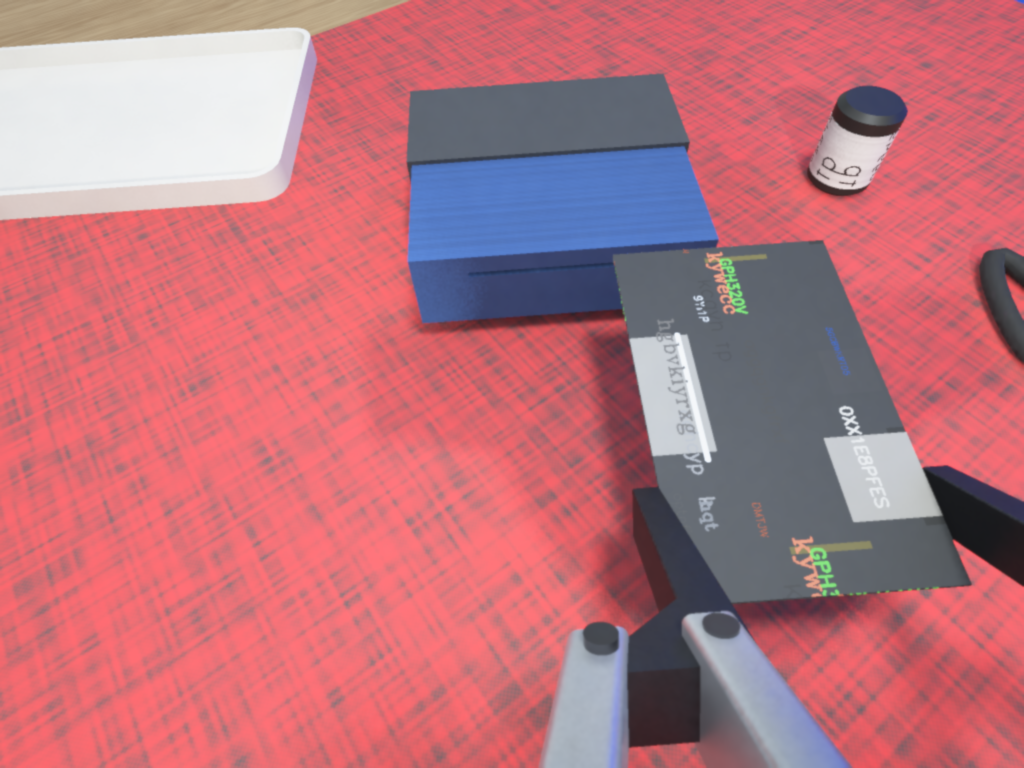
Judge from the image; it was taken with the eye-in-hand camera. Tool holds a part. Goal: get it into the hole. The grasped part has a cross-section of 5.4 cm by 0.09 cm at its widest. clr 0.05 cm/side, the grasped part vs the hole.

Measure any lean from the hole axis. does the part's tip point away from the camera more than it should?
no

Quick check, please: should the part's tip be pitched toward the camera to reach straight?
No

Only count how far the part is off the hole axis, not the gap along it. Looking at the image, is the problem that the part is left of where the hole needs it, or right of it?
It's right of it.
